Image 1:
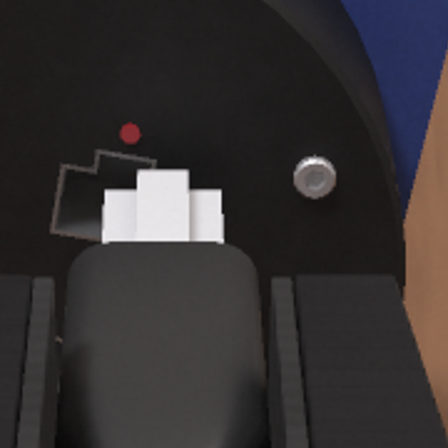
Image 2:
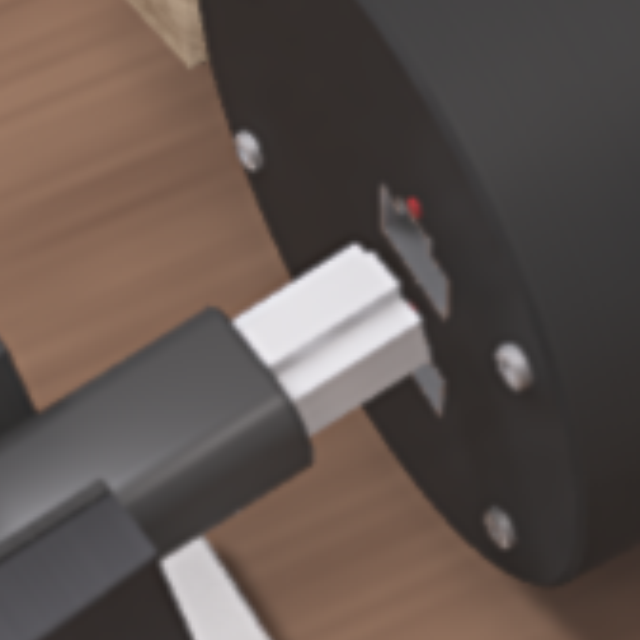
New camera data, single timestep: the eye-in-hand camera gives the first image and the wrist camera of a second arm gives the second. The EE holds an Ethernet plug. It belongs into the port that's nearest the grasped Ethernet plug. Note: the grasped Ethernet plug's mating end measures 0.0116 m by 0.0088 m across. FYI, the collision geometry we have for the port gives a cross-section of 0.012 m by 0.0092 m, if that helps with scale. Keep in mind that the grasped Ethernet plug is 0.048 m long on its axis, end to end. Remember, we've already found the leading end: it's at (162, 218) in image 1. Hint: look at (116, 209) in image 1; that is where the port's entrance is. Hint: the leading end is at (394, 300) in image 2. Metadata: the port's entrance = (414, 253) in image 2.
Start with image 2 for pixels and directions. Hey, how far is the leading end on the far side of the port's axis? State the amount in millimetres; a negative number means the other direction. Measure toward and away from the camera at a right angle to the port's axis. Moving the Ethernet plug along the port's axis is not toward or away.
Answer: -3.9
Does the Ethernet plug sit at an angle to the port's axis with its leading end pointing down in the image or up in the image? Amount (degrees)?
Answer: Up, 5°
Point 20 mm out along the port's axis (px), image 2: (237, 342)
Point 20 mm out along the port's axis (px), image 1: (104, 290)
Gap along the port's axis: 5.0 mm
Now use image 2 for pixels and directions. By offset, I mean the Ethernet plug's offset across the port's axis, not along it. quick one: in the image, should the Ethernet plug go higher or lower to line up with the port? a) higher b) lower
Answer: a
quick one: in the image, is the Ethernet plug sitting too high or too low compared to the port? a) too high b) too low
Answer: b
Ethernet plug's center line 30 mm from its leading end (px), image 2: (134, 464)
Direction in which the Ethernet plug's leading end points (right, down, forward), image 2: [0.83, -0.53, 0.16]
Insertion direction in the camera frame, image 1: [0.04, -0.46, 0.89]
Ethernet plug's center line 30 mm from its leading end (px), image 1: (162, 382)
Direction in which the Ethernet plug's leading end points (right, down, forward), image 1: [0.00, -0.55, 0.83]
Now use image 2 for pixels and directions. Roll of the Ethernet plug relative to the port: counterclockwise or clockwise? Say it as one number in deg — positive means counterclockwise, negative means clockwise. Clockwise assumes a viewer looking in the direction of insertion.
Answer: +10
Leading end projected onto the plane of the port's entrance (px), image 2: (438, 278)
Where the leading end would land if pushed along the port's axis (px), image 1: (164, 199)
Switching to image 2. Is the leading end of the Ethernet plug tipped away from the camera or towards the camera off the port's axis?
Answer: Towards
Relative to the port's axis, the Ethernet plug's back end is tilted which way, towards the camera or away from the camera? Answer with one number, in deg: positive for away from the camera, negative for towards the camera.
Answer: +4
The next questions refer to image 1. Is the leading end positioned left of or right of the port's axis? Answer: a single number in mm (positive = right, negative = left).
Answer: +4.8
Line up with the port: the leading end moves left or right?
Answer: Left
